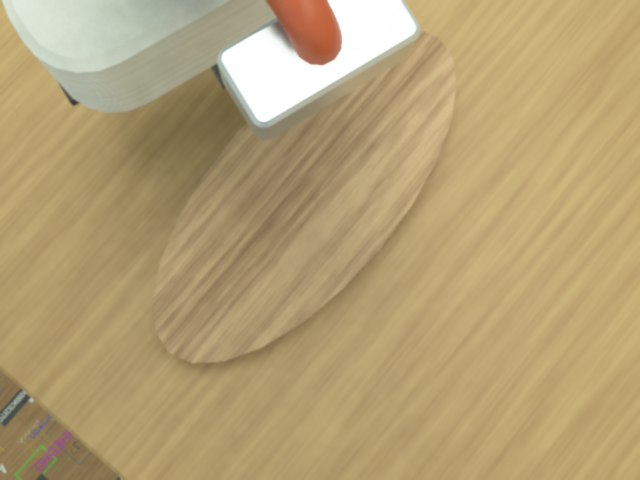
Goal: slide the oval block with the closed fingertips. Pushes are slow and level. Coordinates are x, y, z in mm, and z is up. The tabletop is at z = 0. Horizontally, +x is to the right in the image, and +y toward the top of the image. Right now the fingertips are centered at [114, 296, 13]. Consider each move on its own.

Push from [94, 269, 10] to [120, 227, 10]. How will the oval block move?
It slides, and turns counterclockwise by about 20° (seen from above).

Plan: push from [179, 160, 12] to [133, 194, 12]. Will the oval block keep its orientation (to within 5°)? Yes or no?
No

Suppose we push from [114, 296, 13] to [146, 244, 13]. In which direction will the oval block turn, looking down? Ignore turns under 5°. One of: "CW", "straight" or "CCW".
straight

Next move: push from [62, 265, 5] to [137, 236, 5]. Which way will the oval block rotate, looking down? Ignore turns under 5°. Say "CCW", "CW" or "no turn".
CCW

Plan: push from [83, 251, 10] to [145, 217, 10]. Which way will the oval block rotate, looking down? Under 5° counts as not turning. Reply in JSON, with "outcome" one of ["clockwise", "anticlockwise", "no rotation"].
{"outcome": "anticlockwise"}

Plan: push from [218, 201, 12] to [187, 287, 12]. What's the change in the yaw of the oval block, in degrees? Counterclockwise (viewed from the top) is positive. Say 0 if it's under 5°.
27

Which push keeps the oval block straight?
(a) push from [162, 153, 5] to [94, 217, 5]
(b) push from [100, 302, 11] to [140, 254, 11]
(b)
